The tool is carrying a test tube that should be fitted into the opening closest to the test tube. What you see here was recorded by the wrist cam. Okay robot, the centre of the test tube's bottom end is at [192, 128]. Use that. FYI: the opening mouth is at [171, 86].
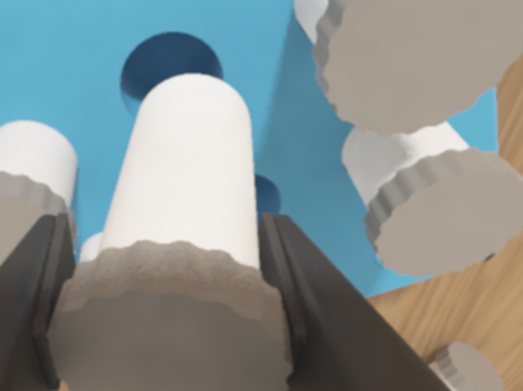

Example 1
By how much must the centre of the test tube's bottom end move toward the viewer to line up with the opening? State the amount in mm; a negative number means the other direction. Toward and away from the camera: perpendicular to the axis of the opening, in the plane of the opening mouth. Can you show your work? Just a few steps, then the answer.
Leading end at [192, 128], opening at [171, 86]
Gap along the axis ≈ 15.3 mm
Pushed straight in, it lands at [188, 93]
Its miss has a component of 9.2 px away from the viewer
Scale that way ≈ 4.33 px/mm
Offset = 9.2 / 4.33 = 2.1 mm
Answer: 2.1

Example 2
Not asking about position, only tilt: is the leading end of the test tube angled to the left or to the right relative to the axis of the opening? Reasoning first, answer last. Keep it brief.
Leading end at [192, 128]
50 mm back along its center line: [169, 331]
If it were straight, that would be at [220, 334]
The difference has a component of 50.7 px to the left
At about 8.17 px/mm, that's 50.7 / 8.17 = 6.2 mm
Its back end leans asin(6.2 / 50) = 7° that way, so its leading end points to the right
Answer: right

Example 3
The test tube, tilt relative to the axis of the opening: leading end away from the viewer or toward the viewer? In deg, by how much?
away, 1 degree
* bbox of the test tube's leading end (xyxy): [143, 78, 244, 170]
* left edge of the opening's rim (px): [120, 94]
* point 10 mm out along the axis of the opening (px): [173, 108]
